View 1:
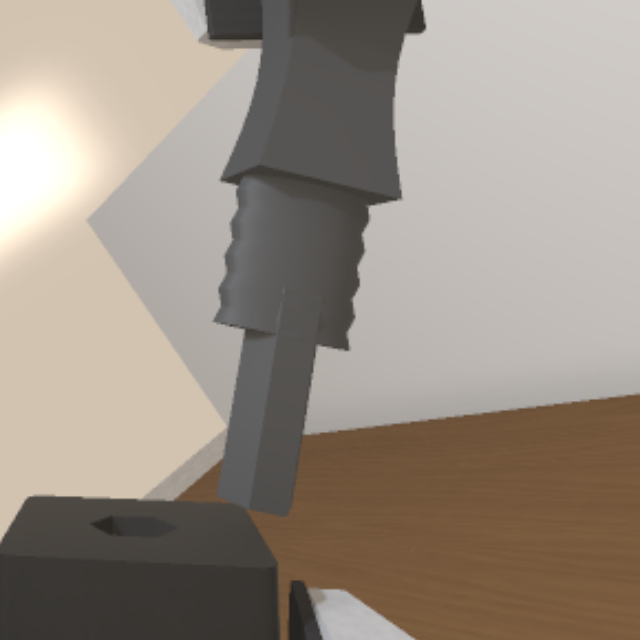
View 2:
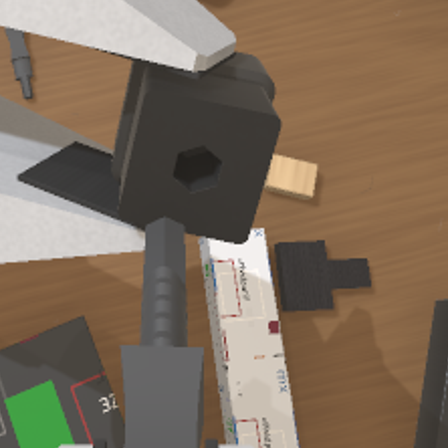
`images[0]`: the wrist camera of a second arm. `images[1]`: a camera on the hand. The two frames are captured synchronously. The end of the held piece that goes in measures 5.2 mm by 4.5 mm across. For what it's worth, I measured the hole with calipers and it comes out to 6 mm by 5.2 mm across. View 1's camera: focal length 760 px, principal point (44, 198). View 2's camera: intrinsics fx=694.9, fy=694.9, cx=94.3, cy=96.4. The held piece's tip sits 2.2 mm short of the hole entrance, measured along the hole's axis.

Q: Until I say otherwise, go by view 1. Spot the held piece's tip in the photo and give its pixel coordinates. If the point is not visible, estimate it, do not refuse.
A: (253, 504)
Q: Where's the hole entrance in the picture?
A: (133, 525)
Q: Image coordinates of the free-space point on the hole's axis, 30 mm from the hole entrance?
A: (131, 103)
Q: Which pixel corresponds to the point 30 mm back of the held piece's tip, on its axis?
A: (324, 71)
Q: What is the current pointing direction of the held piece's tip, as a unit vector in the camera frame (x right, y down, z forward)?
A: [-0.21, 0.97, -0.15]
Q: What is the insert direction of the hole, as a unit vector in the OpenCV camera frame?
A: [-0.01, 0.99, -0.16]
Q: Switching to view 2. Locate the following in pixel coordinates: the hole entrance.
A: (197, 169)
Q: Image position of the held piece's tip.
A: (165, 233)
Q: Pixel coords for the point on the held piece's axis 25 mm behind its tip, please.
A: (162, 421)
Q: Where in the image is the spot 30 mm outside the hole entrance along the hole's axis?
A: (223, 325)
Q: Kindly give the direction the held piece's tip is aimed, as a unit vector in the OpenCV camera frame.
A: [0.10, -0.47, 0.88]
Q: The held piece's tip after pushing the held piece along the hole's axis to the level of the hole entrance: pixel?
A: (165, 224)
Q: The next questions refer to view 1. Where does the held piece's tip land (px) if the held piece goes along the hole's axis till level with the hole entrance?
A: (254, 539)
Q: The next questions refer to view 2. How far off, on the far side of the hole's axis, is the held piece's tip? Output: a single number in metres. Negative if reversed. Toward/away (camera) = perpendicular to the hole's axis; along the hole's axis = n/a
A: 0.0068
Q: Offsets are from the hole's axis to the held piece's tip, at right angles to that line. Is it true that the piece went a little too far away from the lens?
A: Yes
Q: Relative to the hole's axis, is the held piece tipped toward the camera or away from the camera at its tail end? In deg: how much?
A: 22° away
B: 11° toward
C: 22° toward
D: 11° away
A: D
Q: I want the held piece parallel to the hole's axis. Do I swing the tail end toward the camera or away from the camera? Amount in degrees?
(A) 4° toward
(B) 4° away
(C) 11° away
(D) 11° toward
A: D
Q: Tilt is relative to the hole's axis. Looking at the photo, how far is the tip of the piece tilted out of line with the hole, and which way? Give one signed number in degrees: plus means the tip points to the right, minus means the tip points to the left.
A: 3°
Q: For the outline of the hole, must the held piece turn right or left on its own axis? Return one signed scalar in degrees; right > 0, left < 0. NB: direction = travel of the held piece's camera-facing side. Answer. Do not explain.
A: 14
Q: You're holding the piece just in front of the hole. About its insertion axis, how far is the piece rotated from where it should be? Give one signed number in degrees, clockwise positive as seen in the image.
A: -14°
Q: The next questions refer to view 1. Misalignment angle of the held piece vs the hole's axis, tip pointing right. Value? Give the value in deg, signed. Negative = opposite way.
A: -11
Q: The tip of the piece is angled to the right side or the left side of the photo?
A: It is angled to the left side.
